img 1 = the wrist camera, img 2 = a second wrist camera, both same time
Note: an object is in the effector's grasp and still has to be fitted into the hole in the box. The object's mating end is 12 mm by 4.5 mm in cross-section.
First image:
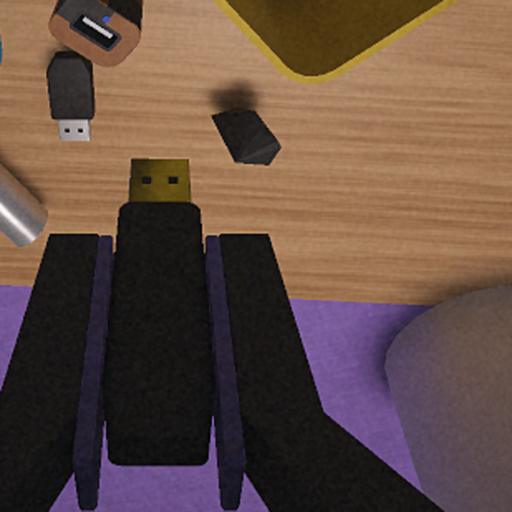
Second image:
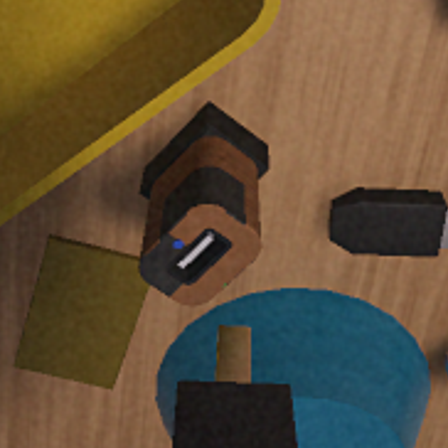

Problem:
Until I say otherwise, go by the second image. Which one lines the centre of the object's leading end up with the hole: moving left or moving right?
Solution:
Left

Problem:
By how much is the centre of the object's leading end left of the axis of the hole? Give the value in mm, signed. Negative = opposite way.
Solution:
-6.1

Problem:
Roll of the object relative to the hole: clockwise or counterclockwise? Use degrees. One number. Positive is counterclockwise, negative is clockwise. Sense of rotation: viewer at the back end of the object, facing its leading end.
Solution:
38

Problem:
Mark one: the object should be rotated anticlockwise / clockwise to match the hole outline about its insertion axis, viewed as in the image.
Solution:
clockwise

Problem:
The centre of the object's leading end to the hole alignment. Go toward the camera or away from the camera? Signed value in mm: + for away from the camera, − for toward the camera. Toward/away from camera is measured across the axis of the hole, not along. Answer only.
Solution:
18.1

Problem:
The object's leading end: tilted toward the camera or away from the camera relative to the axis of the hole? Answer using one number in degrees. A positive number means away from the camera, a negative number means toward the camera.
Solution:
0

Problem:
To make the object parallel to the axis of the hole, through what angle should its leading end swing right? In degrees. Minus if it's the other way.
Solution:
-1
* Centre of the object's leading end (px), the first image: [159, 166]
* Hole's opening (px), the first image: [95, 31]
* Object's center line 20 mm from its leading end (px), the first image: [159, 256]
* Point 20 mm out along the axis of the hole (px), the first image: [85, 75]
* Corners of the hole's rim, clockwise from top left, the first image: [82, 13], [118, 37], [108, 48], [72, 25]
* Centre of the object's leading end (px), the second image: [232, 357]
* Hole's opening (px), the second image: [198, 257]
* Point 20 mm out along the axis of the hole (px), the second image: [194, 332]
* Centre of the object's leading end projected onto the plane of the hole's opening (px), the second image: [232, 183]
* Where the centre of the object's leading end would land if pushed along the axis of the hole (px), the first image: [159, 49]

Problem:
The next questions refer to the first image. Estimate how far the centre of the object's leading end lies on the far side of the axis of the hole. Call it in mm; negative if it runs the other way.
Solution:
3.8

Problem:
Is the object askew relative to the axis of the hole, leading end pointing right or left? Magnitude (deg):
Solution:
0°
